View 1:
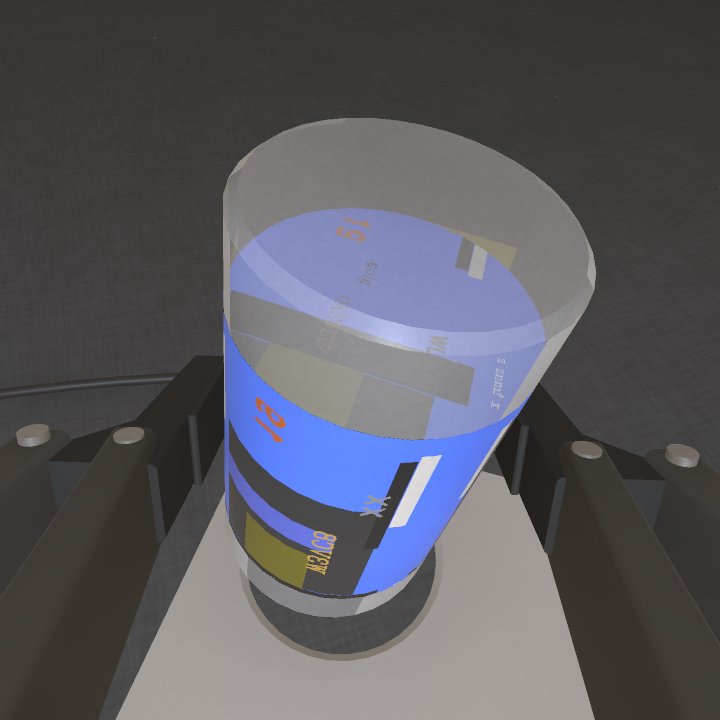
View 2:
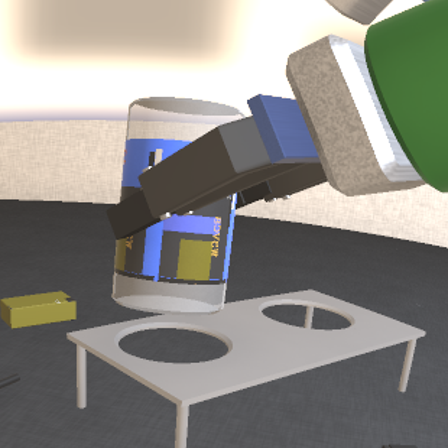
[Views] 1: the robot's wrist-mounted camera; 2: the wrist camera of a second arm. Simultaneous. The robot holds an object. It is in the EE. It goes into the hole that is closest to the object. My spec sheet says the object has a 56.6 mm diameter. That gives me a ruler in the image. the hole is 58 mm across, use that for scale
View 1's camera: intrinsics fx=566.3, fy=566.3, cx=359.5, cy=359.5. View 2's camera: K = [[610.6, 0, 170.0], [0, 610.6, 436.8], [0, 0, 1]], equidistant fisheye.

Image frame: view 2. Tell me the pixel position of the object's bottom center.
(167, 304)
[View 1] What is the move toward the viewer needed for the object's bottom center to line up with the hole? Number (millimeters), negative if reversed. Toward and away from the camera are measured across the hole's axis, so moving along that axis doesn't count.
2
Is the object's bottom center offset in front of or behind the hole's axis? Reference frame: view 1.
behind
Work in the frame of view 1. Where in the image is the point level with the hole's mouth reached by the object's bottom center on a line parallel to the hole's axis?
(328, 542)
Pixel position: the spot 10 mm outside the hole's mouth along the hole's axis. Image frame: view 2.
(174, 322)
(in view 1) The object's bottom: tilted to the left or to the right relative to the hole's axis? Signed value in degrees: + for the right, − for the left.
-7
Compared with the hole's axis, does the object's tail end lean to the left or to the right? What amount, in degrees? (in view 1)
right, 7 degrees
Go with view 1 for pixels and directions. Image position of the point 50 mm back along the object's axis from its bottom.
(359, 406)
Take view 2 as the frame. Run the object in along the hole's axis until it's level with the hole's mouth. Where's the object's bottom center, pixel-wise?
(165, 342)
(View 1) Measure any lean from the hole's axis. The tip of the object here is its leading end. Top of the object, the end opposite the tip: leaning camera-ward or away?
Away
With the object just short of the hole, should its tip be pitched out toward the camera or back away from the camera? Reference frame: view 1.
Back away from the camera
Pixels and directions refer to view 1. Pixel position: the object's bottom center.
(328, 513)
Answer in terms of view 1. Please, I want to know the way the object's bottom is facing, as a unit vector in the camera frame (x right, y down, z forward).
[-0.17, 0.66, 0.74]
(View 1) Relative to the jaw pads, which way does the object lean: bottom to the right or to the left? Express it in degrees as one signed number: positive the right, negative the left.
-9
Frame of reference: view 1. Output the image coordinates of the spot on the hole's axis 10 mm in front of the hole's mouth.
(343, 535)
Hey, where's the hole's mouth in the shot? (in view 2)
(173, 340)
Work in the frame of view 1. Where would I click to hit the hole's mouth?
(342, 548)
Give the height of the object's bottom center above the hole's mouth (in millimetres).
20 mm
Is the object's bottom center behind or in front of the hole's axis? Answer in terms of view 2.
in front
